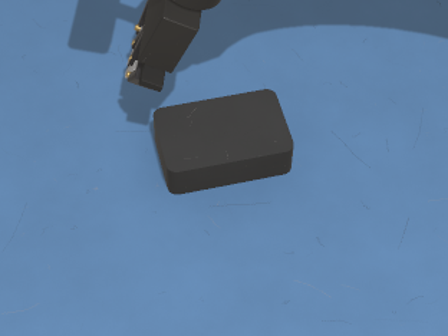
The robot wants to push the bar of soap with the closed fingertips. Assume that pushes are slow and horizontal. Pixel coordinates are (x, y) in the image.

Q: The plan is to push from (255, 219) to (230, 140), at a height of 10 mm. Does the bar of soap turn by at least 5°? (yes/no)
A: yes
